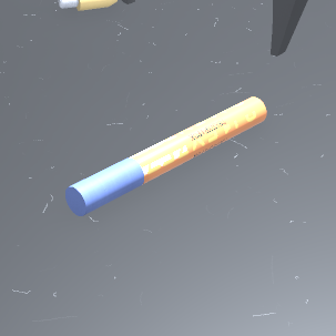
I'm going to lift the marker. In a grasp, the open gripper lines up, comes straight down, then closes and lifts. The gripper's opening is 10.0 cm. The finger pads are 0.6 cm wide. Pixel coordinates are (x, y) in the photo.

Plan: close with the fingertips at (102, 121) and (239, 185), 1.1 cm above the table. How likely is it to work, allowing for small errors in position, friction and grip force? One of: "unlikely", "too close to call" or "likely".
too close to call
